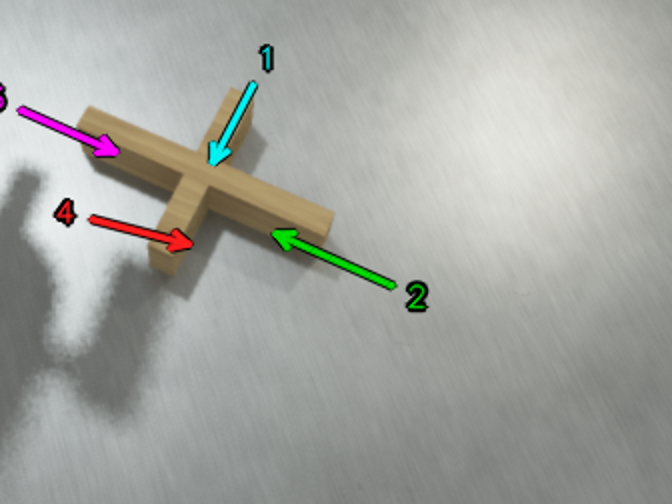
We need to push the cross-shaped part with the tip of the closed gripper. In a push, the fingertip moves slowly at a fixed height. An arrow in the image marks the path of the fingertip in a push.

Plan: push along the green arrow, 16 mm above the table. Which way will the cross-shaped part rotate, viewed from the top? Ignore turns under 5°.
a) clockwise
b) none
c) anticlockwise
b
